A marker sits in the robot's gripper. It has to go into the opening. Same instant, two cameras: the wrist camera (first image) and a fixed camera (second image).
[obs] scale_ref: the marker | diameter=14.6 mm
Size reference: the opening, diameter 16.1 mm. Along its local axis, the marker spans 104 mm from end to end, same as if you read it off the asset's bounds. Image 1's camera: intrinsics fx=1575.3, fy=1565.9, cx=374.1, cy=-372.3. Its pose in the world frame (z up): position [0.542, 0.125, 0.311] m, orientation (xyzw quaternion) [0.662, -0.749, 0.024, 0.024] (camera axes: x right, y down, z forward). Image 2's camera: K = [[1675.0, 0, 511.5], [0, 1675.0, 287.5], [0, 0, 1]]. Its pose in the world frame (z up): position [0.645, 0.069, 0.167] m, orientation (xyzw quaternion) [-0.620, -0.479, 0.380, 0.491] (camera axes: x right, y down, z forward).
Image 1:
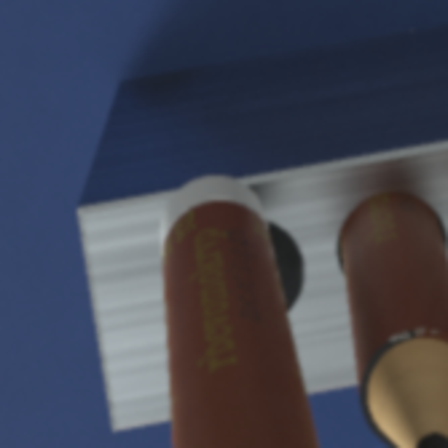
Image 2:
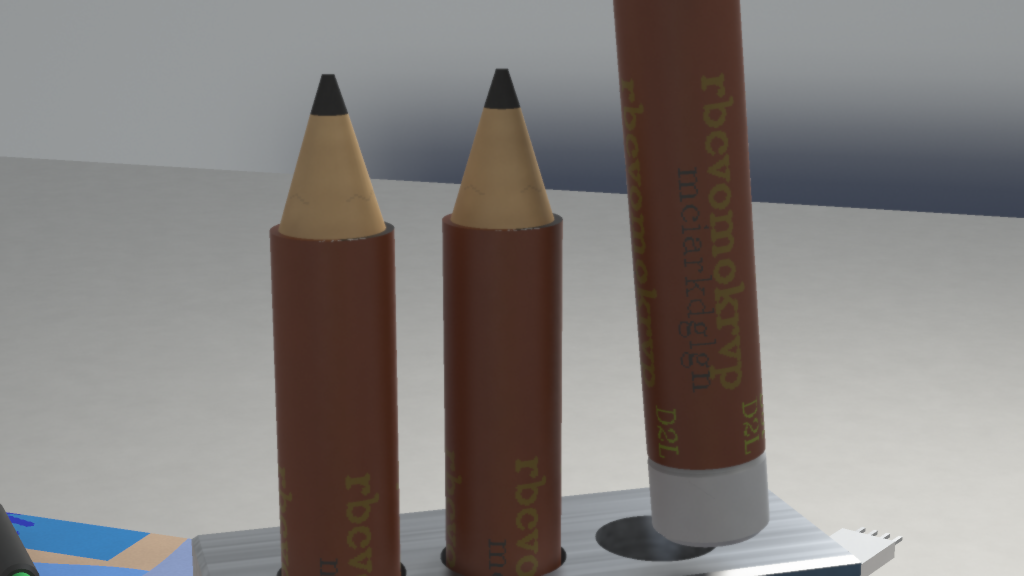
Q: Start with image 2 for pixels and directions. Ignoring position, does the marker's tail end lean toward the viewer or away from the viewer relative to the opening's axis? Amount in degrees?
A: toward, 1°
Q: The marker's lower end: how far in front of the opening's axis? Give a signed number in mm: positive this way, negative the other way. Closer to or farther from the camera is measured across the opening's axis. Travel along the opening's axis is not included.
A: 7
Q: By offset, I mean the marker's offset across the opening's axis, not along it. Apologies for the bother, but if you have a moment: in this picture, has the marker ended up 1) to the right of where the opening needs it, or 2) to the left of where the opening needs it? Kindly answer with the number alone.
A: 1
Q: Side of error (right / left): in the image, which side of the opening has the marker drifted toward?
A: Right
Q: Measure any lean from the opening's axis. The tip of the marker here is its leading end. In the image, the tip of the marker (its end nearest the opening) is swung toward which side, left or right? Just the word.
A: right
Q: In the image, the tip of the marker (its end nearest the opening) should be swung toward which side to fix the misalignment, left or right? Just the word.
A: left
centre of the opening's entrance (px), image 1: [248, 273]
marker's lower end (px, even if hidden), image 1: [212, 225]
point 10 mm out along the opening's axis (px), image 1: [247, 303]
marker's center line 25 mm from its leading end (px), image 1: [223, 300]
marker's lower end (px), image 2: [711, 527]
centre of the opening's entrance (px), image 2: [656, 537]
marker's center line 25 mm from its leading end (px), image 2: [698, 335]
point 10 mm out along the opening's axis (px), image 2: [658, 464]
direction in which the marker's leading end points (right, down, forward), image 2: [0.09, 0.97, 0.23]
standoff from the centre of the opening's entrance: 5 mm
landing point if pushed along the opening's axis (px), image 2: [710, 561]
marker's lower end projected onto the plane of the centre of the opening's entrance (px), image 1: [214, 213]
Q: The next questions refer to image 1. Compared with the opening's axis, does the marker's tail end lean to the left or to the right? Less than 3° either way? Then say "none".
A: right
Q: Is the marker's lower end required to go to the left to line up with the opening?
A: no
